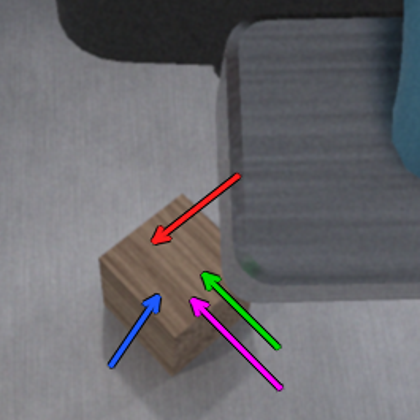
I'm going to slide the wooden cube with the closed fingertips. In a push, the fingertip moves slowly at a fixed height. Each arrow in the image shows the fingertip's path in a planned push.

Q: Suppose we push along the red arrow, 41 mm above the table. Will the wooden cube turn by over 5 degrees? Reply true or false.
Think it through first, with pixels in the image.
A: The push goes from (237, 176) to (154, 241).
In the image, it goes mostly left.
The center of mass is at (177, 286). Projected to the push's height, it's at (178, 268).
The push's line passes above the center of mass.
Pushing left, above the center of mass, turns it counterclockwise.
Answer: true
